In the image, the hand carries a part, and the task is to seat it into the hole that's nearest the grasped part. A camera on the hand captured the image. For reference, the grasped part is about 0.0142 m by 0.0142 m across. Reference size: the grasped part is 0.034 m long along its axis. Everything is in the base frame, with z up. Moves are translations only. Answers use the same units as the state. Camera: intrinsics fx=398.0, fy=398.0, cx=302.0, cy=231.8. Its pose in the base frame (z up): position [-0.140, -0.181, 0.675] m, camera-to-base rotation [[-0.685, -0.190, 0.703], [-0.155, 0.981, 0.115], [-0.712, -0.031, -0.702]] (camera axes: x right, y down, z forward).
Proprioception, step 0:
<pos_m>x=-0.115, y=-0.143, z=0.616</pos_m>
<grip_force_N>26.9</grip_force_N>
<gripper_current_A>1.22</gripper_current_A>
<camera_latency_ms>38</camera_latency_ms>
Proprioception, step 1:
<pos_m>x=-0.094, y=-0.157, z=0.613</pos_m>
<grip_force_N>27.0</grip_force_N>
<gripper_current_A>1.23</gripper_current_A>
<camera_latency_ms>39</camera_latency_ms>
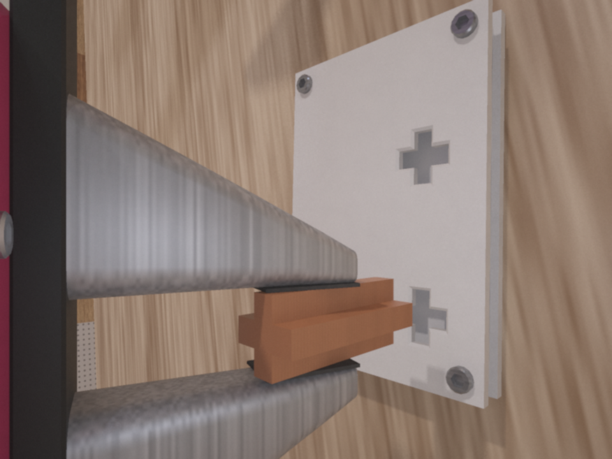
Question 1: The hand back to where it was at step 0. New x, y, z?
x=-0.115, y=-0.143, z=0.616

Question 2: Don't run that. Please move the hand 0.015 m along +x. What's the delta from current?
x=0.015, y=0.000, z=0.000

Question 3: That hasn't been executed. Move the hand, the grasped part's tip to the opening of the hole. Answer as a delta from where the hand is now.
x=0.002, y=0.005, z=-0.021

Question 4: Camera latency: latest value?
39 ms
